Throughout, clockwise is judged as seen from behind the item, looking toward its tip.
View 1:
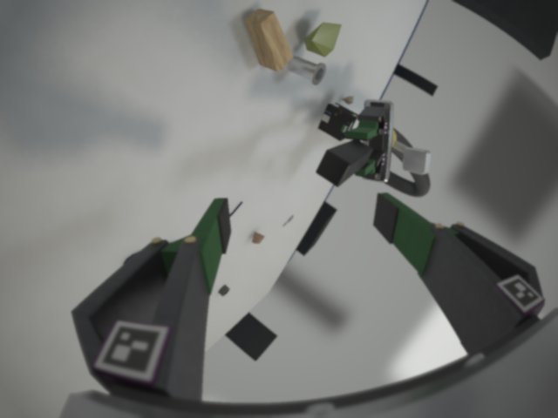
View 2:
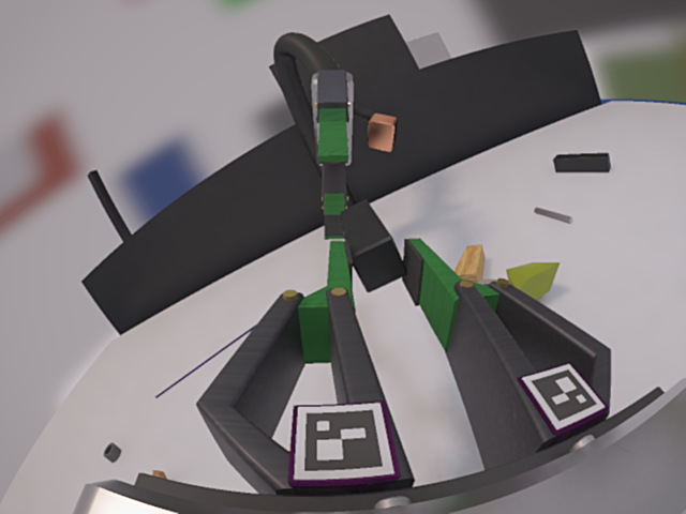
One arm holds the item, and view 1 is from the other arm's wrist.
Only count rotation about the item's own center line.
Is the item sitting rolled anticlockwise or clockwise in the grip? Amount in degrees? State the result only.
Anticlockwise, 25 degrees
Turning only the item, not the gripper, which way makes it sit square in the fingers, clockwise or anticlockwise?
Clockwise
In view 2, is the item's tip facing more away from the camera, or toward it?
Away
